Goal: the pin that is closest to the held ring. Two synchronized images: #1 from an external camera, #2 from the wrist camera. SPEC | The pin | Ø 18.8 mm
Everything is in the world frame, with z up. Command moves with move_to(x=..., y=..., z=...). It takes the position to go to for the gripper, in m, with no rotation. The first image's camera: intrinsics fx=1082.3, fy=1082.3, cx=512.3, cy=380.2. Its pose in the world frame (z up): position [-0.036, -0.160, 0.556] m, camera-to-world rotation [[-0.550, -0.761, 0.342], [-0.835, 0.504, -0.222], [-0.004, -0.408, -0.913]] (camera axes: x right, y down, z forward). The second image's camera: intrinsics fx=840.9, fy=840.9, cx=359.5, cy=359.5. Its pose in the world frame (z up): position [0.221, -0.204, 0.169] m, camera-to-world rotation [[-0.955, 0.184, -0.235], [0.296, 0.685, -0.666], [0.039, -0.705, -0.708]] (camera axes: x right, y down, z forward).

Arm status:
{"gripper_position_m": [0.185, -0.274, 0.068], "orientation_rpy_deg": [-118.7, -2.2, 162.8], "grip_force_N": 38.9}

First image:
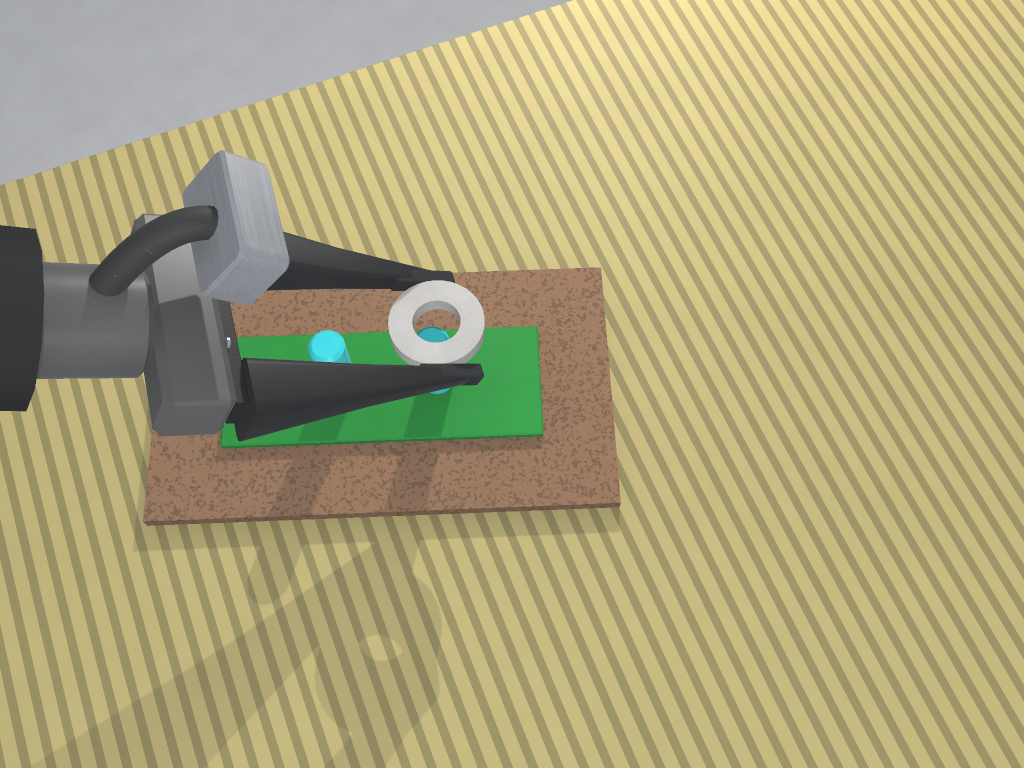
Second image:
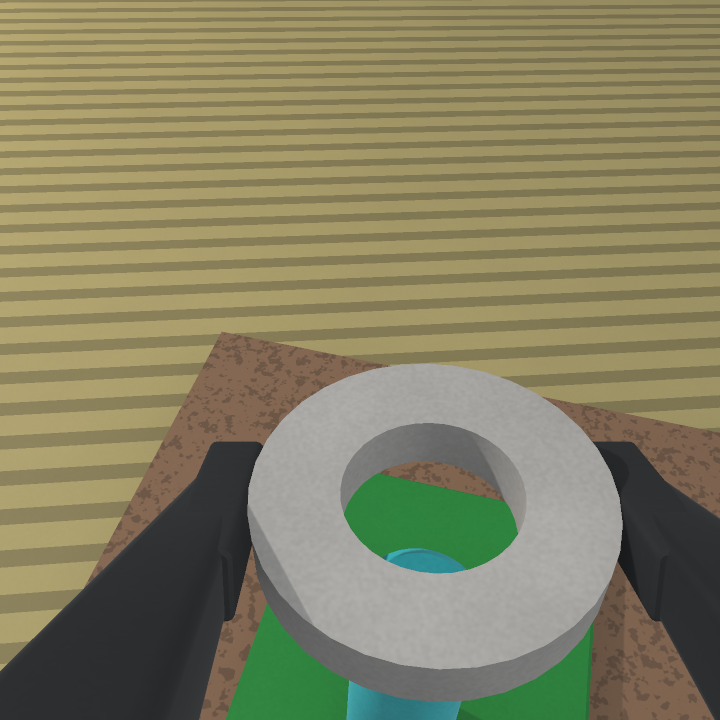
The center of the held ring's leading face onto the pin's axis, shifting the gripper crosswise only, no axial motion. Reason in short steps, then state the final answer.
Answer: Now at [0.185, -0.274, 0.068]
Move by [0.001, 0.004, 0.000]
x: 0.185 + 0.001 = 0.186
y: -0.274 + 0.004 = -0.270
z: 0.068 + 0.000 = 0.068
Final answer: move_to(x=0.186, y=-0.270, z=0.068)
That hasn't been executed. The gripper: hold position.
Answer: move_to(x=0.185, y=-0.274, z=0.068)
